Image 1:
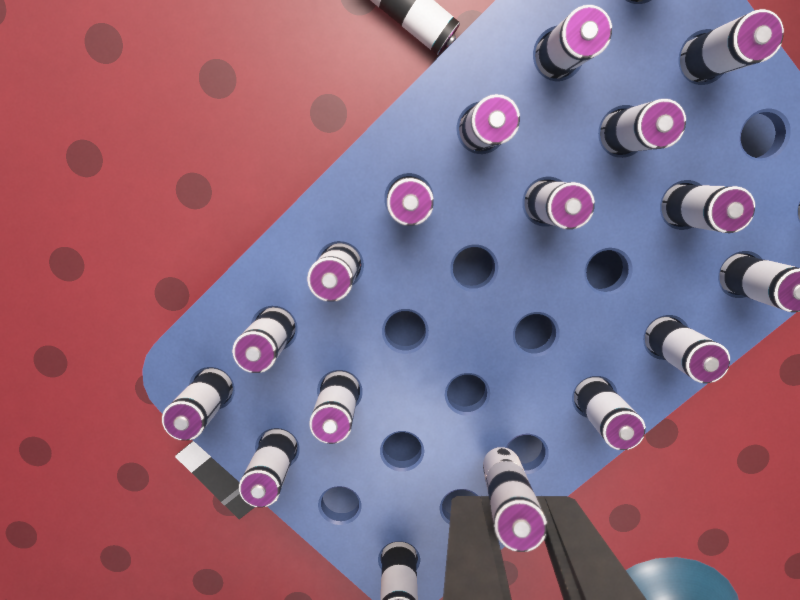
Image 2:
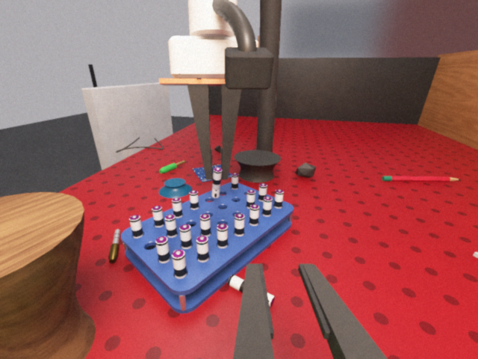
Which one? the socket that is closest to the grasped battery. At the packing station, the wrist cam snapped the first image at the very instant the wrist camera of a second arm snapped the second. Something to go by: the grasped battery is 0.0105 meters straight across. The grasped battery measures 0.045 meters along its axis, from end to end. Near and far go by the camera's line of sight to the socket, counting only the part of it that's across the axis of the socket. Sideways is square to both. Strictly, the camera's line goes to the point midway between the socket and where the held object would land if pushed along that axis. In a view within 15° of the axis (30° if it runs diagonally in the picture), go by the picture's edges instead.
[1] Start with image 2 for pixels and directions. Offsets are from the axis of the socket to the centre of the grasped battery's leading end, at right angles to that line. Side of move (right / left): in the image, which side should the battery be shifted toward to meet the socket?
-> Left
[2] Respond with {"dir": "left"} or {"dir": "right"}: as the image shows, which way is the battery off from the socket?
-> {"dir": "right"}
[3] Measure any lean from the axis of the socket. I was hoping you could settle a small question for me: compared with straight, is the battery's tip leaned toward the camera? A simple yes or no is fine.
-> No
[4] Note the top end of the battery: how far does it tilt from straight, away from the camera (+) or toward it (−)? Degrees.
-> -14°
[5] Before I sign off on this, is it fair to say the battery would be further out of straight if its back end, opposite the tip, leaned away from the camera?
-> No
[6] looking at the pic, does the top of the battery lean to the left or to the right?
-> right
